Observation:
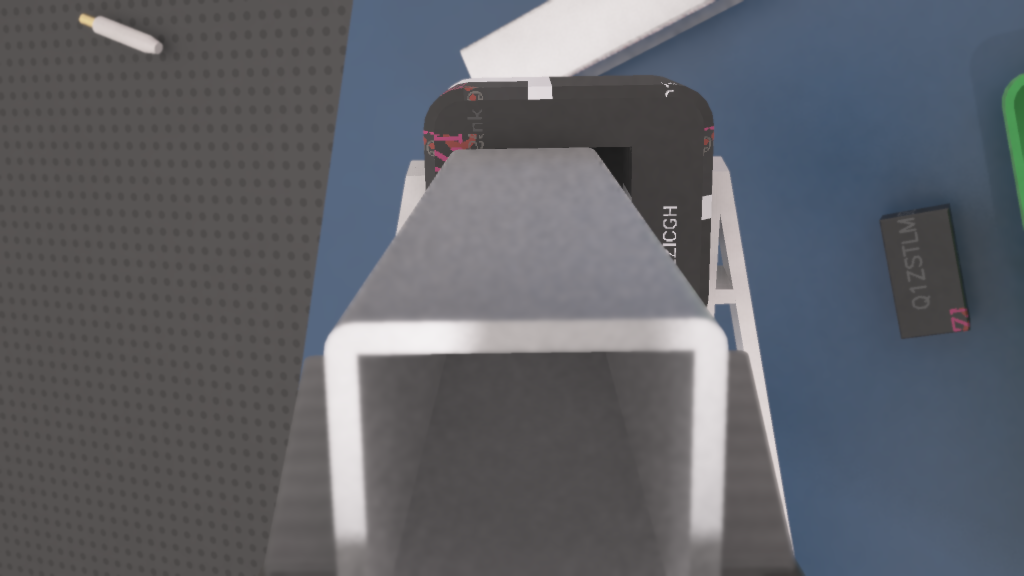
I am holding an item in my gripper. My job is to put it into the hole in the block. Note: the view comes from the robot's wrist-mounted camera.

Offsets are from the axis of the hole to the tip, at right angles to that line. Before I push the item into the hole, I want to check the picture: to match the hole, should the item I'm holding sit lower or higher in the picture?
lower

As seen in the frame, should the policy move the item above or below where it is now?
Below

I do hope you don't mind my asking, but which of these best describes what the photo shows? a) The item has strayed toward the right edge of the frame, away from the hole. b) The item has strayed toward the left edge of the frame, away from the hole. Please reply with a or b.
b

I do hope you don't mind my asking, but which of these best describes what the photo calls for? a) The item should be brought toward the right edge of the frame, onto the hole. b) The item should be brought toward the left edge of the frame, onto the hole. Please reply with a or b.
a
